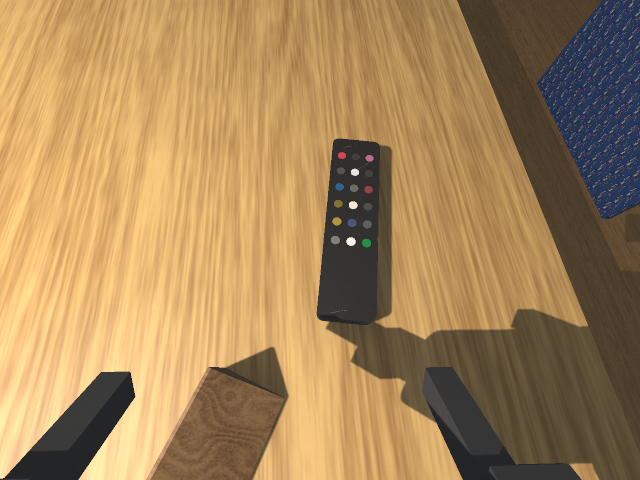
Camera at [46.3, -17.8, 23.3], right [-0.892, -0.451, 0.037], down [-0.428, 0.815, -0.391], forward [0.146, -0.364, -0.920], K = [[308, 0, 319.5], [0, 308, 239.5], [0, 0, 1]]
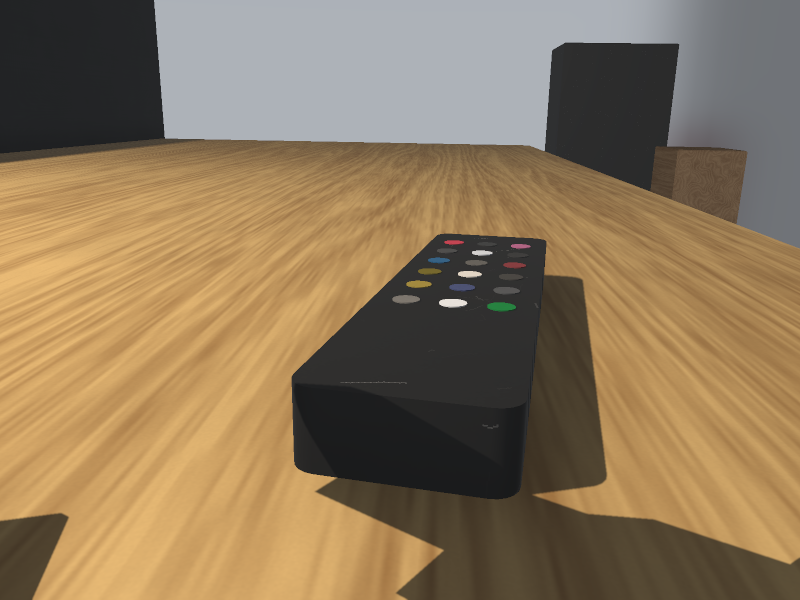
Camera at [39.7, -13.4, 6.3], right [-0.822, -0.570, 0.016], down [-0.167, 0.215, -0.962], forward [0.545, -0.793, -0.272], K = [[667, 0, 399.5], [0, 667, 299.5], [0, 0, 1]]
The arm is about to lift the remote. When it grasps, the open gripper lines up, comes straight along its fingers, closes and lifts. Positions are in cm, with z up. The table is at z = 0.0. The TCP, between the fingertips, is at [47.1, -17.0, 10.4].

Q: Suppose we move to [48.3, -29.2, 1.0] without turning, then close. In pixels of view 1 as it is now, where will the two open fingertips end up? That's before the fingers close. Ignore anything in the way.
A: [284, 221] and [418, 222]

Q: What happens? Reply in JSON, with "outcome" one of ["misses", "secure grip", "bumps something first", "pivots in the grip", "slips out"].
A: {"outcome": "secure grip"}

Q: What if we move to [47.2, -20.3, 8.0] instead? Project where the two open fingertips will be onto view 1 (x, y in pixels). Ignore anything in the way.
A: [202, 312] and [424, 311]

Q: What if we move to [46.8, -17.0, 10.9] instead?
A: [133, 386] and [432, 381]

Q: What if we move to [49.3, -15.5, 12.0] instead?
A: [21, 395] and [360, 389]

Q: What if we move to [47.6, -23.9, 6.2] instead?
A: [243, 259] and [427, 259]
